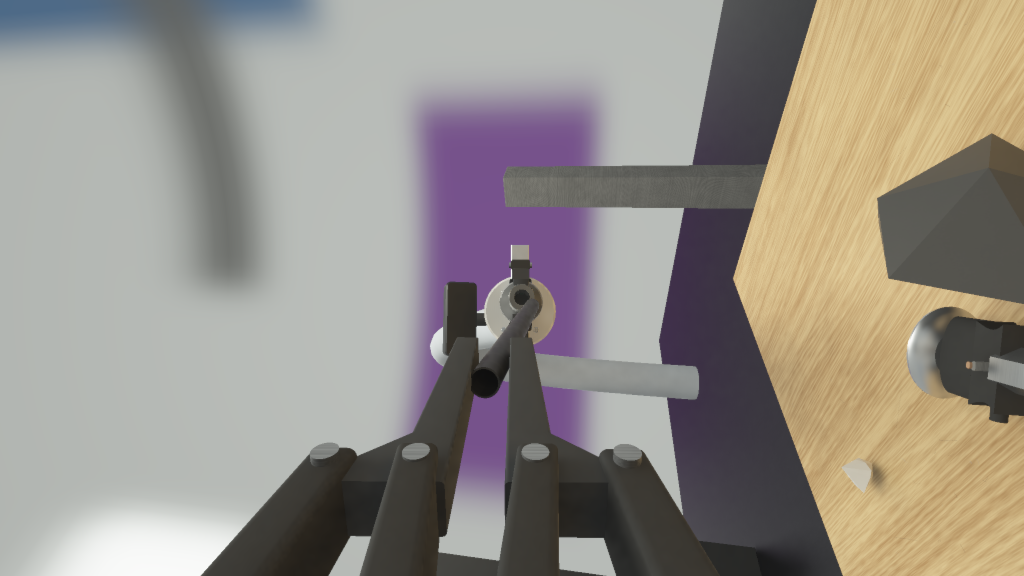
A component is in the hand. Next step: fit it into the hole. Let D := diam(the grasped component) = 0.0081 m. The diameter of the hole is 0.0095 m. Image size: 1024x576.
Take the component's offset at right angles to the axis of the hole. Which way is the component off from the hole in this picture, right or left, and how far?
Right, 5.7 mm

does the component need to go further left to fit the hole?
yes

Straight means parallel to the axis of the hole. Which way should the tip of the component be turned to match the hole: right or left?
Left

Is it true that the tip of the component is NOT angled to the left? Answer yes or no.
yes

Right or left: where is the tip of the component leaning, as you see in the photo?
right

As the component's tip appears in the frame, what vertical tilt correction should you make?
Tip tilted down

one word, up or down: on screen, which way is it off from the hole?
down

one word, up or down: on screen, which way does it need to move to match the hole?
up
